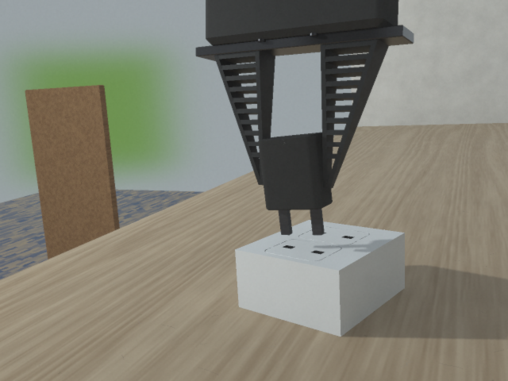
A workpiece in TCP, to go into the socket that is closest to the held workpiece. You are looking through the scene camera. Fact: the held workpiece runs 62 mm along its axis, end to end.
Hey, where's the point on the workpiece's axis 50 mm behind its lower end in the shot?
(293, 155)

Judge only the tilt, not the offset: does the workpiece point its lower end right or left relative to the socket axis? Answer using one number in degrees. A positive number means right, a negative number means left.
4

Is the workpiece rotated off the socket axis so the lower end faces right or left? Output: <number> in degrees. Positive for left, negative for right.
-4

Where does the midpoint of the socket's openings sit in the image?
(303, 249)

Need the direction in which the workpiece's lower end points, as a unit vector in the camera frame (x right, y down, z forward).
[0.12, 0.98, 0.13]

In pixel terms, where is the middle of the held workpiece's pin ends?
(302, 234)

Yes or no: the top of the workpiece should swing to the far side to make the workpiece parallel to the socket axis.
No

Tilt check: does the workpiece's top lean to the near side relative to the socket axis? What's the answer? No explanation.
No

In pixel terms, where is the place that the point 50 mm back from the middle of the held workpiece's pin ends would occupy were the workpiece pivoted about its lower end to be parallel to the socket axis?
(299, 155)

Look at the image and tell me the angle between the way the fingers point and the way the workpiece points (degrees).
8°

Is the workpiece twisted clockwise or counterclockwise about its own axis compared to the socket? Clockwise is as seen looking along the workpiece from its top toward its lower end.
Counterclockwise

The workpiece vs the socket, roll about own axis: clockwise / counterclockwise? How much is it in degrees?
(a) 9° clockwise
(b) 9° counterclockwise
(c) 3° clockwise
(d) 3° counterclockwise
b

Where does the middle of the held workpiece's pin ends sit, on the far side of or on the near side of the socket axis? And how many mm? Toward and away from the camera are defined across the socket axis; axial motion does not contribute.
0.0 mm

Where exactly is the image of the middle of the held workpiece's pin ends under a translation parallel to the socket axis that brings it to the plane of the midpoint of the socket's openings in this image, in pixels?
(303, 249)

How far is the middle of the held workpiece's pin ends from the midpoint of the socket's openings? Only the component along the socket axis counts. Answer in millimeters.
9.7 mm
